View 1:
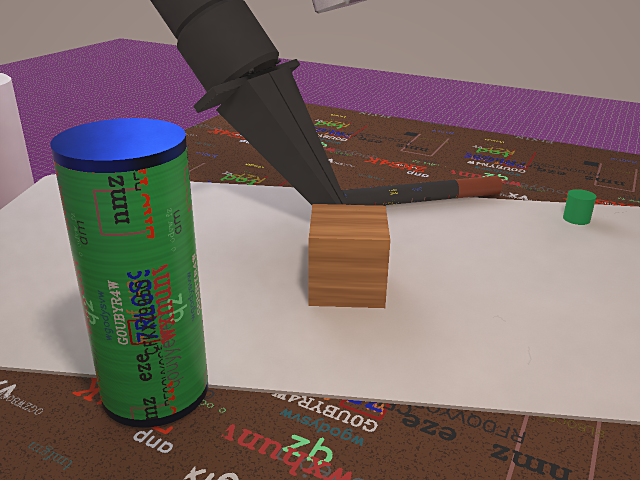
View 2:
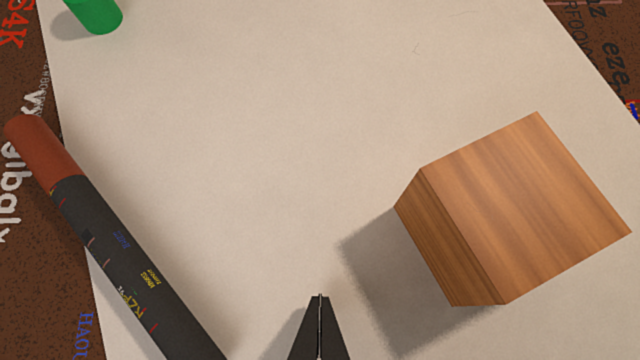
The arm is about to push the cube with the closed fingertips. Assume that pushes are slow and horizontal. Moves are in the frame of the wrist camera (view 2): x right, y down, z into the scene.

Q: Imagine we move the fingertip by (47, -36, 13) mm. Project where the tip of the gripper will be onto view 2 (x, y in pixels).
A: (429, 212)

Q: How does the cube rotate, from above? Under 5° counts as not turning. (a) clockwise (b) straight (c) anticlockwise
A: a

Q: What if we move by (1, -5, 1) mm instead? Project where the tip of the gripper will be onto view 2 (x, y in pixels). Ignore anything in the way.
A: (322, 295)

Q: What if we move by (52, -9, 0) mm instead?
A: (451, 284)

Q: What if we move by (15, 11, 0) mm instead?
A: (356, 335)

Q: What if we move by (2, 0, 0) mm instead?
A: (325, 307)
